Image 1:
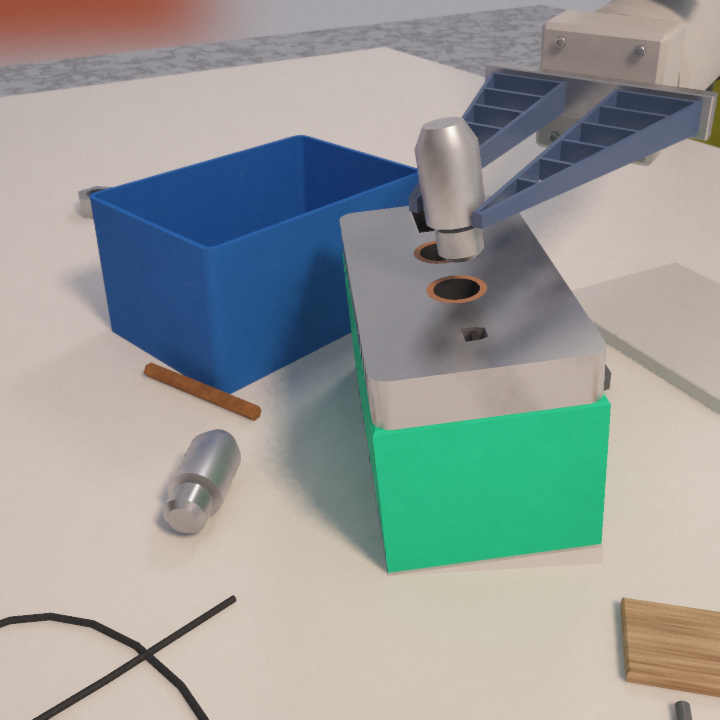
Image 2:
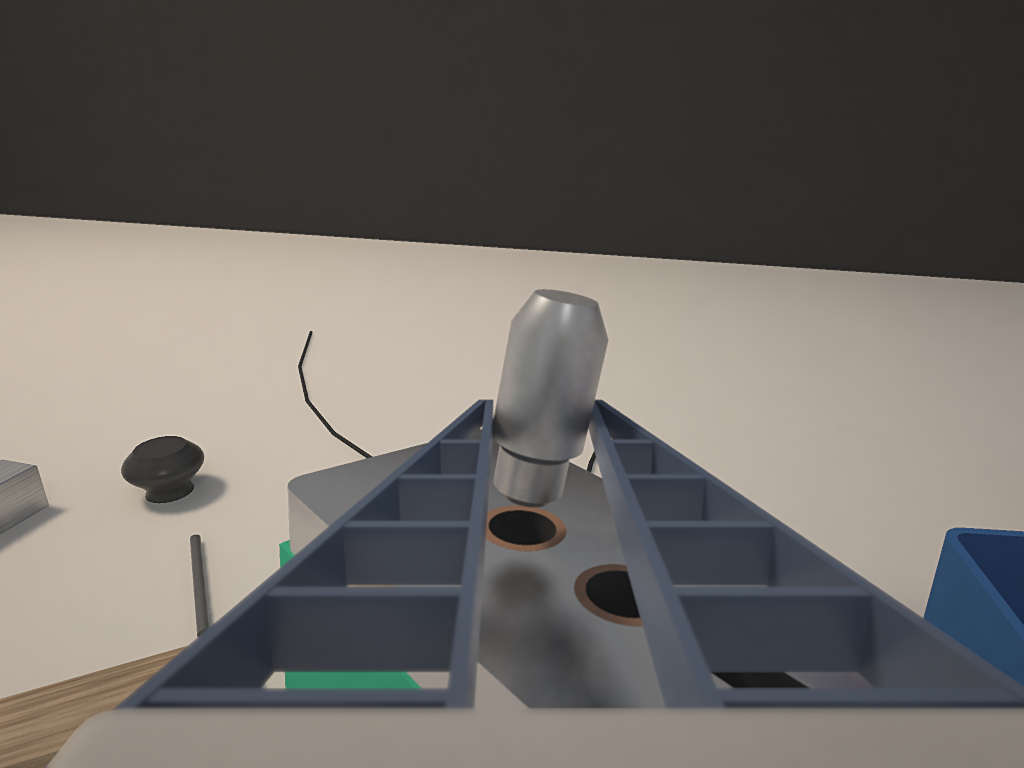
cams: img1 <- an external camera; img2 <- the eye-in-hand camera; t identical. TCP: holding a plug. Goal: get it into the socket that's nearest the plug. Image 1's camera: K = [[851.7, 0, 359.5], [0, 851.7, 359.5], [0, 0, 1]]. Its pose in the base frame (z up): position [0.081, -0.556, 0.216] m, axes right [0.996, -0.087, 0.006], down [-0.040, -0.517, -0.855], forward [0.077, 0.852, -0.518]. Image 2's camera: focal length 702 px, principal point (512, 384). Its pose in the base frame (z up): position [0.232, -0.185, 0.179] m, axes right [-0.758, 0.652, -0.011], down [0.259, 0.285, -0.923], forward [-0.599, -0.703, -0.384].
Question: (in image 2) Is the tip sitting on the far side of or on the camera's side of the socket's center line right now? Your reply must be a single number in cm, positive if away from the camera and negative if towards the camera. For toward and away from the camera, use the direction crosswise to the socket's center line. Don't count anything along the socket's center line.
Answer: -0.44
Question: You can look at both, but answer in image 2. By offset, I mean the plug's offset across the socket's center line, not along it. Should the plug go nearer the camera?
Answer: No
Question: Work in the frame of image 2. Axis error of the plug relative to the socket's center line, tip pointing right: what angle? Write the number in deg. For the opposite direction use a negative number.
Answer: -6
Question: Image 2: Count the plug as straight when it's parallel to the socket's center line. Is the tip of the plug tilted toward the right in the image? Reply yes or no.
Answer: no
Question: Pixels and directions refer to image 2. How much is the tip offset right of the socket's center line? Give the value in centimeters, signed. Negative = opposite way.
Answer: 0.02
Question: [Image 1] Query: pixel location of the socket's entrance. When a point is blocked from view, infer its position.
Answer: (456, 288)
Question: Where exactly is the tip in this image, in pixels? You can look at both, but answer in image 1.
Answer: (461, 255)
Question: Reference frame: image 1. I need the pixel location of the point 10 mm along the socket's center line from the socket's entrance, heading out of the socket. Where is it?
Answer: (455, 263)
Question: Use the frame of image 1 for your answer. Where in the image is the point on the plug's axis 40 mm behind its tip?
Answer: (445, 142)
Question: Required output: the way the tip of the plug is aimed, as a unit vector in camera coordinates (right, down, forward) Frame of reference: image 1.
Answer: [0.19, 0.86, 0.47]
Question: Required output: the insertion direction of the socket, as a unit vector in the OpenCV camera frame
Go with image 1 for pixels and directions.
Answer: [0.10, 0.85, 0.52]
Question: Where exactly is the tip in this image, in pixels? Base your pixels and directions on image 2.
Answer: (525, 495)
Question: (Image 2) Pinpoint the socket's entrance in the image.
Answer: (522, 527)
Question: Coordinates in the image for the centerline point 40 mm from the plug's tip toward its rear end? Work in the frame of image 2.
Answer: (560, 327)
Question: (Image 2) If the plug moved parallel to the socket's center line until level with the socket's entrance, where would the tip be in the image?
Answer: (522, 536)
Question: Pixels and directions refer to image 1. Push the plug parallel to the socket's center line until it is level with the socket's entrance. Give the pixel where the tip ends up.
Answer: (463, 283)
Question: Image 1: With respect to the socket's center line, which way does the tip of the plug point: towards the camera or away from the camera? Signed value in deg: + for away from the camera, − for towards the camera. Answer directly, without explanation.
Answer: -3
